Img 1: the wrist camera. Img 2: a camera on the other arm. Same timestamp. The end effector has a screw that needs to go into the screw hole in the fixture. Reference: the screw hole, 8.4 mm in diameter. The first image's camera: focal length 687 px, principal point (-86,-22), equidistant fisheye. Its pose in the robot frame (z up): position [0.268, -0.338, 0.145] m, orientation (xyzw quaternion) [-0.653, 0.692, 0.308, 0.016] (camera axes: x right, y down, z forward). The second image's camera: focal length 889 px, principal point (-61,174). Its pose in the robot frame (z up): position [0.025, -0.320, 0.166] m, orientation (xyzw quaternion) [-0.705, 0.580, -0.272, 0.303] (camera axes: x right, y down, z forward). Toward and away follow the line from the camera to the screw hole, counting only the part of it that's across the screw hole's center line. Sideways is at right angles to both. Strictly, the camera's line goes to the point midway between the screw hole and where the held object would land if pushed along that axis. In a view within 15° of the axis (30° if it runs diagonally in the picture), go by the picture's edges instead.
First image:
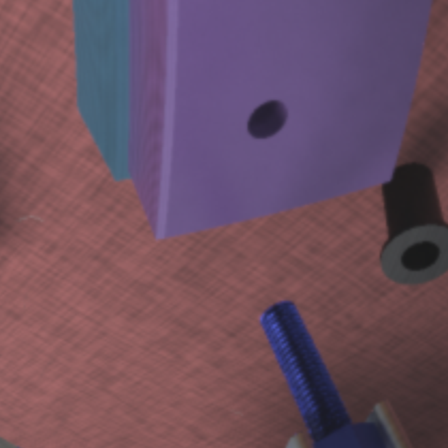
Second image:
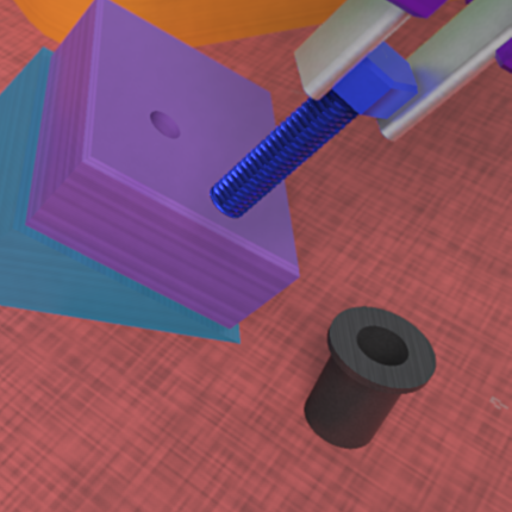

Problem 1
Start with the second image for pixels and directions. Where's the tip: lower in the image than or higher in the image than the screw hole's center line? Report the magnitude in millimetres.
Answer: 20.0 mm lower
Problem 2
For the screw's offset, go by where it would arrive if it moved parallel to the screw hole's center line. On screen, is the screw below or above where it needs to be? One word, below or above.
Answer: below
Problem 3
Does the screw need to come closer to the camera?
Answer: No.
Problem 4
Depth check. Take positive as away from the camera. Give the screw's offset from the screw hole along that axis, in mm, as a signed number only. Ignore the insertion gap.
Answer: -32.6
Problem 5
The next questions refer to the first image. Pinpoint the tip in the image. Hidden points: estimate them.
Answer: (277,312)
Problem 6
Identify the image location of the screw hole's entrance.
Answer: (267,120)
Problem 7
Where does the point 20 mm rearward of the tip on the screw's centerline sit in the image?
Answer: (313,390)
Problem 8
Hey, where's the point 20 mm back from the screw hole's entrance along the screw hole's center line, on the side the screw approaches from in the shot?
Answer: (317,188)
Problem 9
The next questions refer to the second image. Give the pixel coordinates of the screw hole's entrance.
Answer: (165,124)
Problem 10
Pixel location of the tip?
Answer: (225,202)
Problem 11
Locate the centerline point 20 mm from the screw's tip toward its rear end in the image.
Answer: (300,135)
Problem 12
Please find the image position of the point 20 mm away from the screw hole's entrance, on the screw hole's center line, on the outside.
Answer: (222,64)
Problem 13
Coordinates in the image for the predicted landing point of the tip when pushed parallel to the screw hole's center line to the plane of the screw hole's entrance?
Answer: (176,246)
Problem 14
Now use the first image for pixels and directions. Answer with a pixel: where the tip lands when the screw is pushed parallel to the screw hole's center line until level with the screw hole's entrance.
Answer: (251,261)
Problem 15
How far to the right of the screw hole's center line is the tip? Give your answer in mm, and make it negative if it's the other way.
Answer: -17.1
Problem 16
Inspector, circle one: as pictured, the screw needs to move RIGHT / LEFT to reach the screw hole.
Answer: Right
